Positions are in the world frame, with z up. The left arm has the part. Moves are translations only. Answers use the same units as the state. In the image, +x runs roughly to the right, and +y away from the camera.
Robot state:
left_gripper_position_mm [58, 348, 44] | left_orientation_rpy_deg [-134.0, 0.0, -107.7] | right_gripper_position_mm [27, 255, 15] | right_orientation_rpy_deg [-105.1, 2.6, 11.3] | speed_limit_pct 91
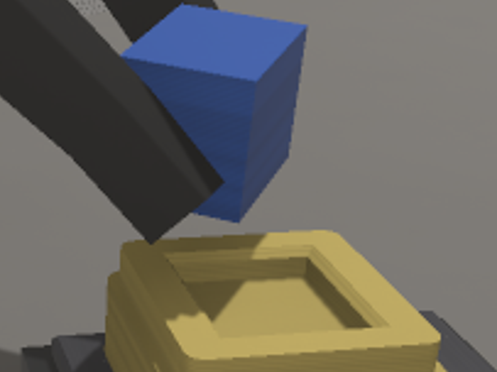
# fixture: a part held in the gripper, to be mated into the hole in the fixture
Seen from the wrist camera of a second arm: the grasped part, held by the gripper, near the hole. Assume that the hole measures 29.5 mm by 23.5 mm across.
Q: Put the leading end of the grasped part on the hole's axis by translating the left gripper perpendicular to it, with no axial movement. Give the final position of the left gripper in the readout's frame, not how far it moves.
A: [70, 330, 44]

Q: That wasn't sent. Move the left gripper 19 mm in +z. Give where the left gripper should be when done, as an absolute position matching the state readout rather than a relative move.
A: [58, 348, 63]
